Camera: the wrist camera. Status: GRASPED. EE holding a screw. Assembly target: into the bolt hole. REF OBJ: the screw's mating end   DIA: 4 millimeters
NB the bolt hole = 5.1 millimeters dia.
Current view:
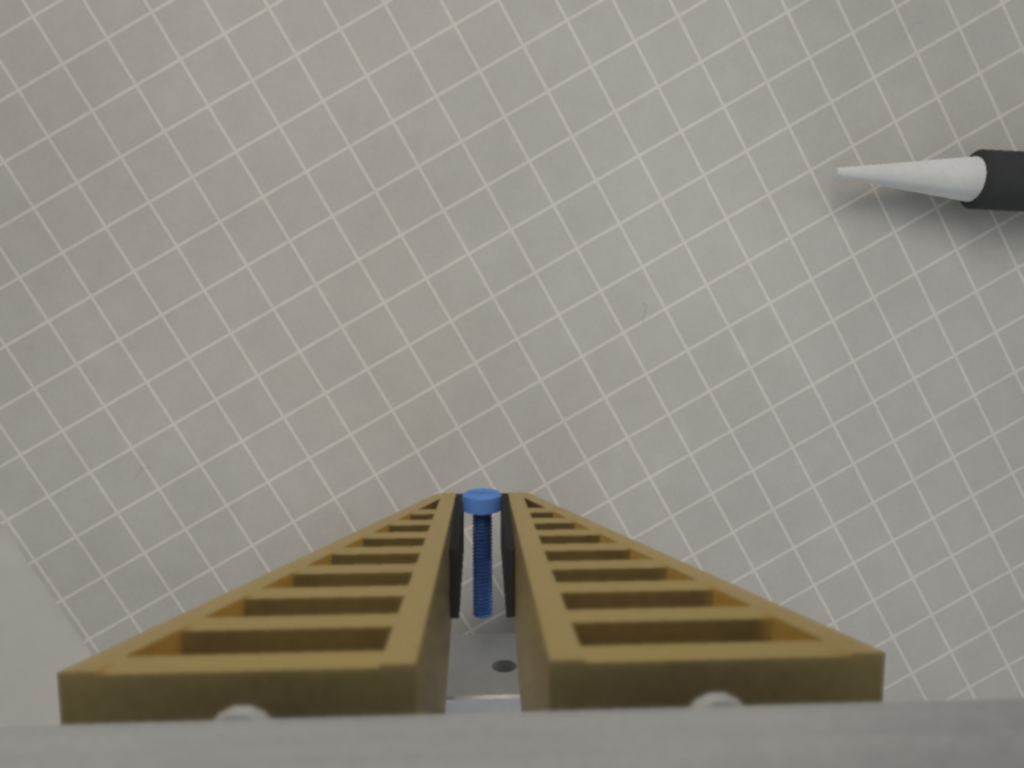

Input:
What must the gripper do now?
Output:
Shift the screw 4.3 mm right and 1.2 mm to the far side. Then push it straight in.
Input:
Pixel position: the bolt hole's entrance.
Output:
(504, 666)
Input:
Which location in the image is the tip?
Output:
(482, 614)
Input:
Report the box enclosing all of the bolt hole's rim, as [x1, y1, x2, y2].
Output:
[491, 660, 516, 672]
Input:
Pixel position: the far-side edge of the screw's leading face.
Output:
(482, 610)
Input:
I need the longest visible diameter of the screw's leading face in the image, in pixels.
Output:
19 px
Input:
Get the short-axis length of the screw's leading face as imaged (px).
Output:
8 px
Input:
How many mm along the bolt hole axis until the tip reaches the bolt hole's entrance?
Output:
11.4 mm
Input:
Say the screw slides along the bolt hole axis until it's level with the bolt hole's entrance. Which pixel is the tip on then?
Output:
(483, 669)
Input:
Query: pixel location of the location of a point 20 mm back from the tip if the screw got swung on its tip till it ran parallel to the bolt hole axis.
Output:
(482, 516)
